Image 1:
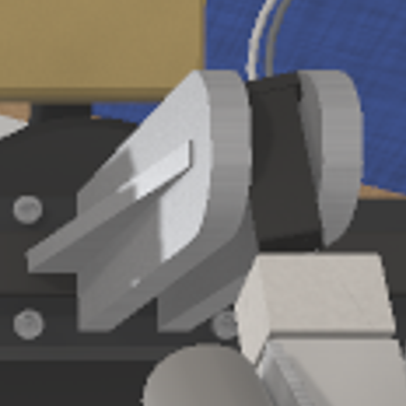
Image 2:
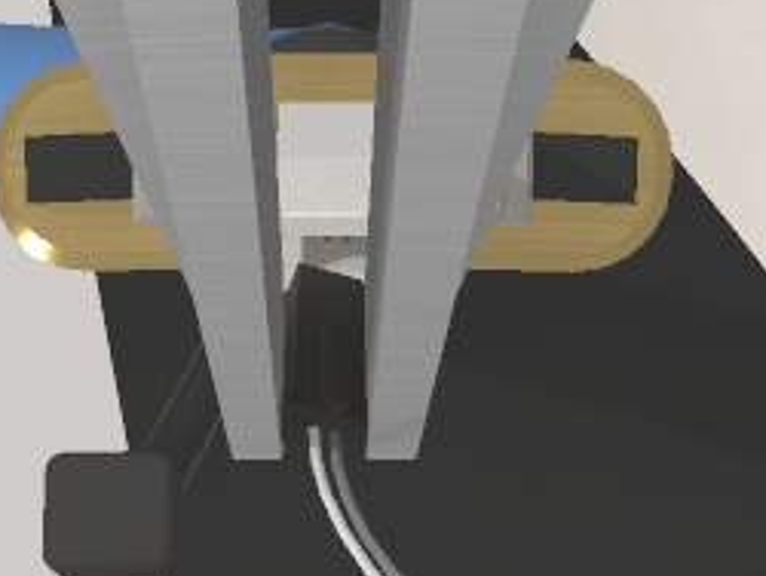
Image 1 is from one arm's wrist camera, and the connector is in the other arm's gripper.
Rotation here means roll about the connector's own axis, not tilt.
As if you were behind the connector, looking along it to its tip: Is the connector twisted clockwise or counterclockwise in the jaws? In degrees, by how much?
clockwise, 19°
